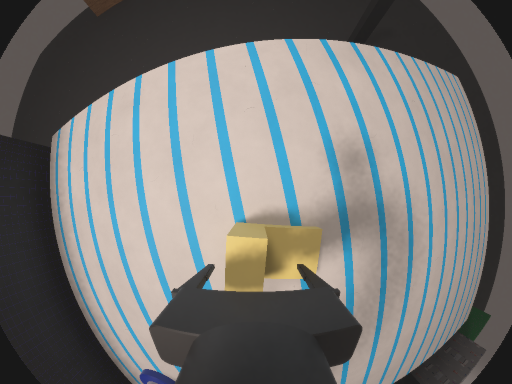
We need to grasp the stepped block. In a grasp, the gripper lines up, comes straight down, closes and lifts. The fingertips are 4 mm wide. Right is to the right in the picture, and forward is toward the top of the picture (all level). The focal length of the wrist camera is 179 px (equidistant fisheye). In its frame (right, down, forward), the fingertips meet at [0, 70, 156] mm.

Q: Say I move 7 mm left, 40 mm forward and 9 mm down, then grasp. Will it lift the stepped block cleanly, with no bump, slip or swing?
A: No
